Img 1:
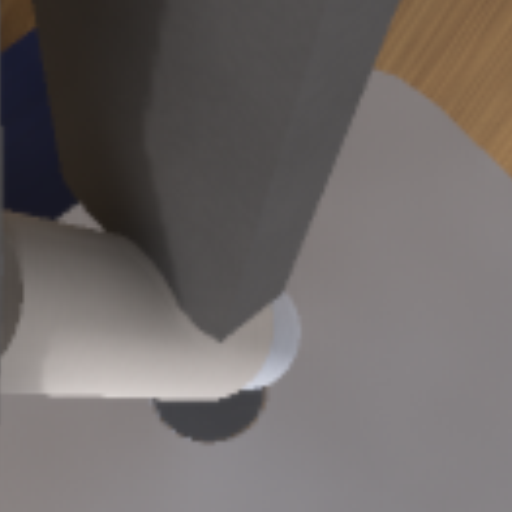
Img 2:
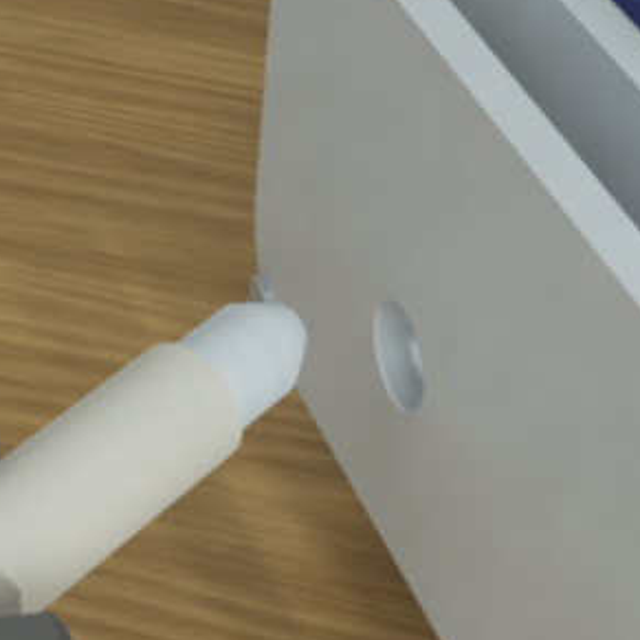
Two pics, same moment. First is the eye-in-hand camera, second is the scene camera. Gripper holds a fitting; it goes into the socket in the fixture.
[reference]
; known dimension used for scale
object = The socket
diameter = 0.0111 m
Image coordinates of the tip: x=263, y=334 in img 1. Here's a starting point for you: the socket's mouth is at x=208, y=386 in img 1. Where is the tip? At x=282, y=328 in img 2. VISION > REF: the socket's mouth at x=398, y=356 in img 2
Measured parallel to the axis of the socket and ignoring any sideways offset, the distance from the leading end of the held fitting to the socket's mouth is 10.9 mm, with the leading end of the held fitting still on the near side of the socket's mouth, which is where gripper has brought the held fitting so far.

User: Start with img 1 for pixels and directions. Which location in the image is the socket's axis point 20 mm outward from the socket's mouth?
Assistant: x=213, y=294
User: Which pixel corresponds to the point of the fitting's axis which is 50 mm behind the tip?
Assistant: x=24, y=305
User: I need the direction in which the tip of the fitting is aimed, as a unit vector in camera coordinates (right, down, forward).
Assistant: [0.40, -0.05, 0.91]
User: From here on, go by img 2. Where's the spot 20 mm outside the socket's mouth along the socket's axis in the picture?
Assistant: x=207, y=394
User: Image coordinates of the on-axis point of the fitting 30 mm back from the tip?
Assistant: x=81, y=486
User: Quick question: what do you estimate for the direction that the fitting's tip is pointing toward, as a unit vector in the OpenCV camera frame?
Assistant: [0.65, -0.42, 0.63]
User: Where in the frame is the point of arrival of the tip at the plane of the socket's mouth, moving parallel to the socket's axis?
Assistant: x=384, y=308
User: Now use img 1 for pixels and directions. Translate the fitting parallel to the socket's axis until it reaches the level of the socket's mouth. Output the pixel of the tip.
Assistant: x=258, y=382
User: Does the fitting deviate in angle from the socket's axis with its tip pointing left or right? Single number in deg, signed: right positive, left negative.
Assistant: +21
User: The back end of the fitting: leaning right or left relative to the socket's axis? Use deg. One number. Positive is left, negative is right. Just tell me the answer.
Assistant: +21
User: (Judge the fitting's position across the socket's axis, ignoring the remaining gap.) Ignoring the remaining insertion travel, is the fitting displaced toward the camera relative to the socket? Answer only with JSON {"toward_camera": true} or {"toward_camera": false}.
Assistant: {"toward_camera": false}
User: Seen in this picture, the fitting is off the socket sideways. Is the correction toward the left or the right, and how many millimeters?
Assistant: Toward the left, 4.8 mm
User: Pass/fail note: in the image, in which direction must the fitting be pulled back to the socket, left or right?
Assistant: Left
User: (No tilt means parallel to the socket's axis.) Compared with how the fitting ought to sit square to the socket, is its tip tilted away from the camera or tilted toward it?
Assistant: Away from the camera
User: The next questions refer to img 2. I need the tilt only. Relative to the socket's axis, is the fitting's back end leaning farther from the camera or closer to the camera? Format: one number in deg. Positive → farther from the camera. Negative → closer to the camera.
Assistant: -25
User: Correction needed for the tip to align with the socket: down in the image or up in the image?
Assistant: Down
